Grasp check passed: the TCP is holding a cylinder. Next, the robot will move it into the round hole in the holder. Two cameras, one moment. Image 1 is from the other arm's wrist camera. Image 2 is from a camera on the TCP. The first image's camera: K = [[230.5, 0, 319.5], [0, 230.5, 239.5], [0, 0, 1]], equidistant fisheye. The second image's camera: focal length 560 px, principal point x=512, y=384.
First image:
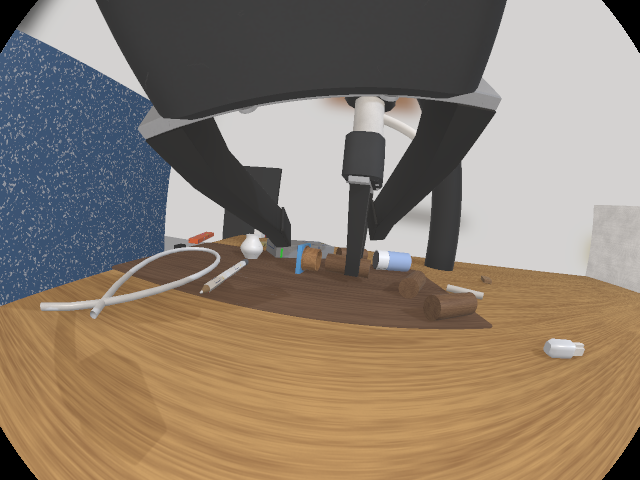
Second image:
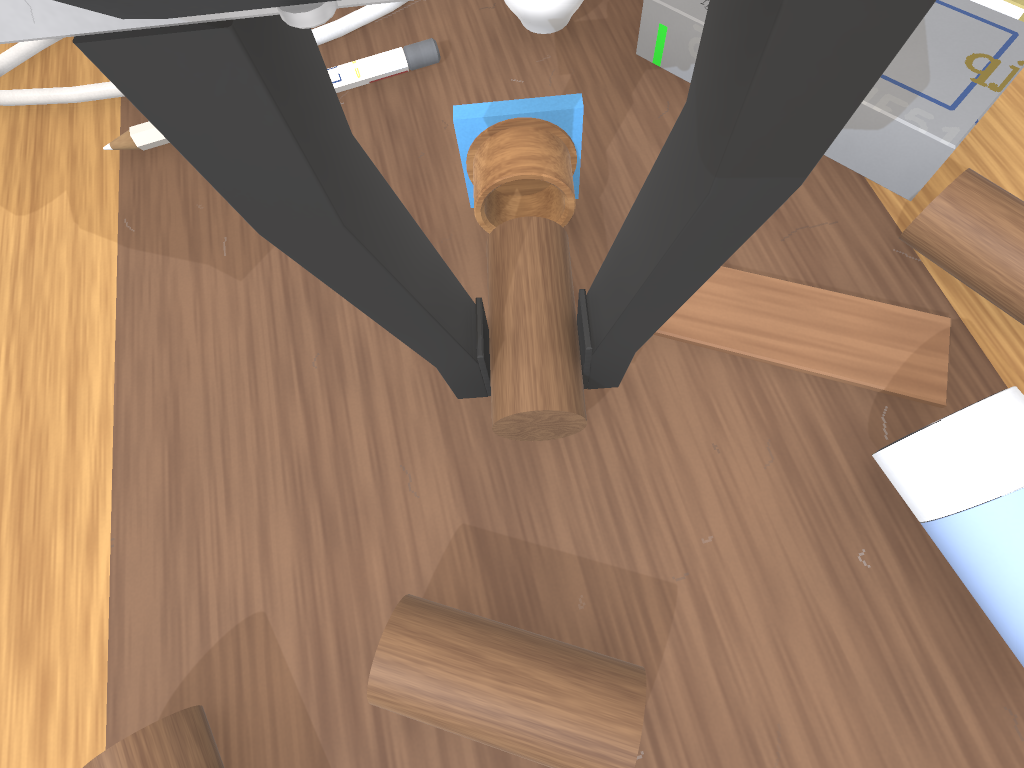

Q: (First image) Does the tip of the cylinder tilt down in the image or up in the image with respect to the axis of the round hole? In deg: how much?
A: 0°
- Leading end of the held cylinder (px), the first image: x=327, y=262
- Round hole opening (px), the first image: x=318, y=260
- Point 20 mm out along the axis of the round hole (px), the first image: x=333, y=263
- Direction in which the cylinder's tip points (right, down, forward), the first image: [-0.95, -0.14, 0.26]
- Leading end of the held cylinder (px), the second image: x=527, y=243
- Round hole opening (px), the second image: x=525, y=211
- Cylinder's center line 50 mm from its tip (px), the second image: x=537, y=403
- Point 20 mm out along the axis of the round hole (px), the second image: x=529, y=267
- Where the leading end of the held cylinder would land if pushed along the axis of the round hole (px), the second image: x=525, y=211
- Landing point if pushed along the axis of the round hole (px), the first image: x=318, y=260
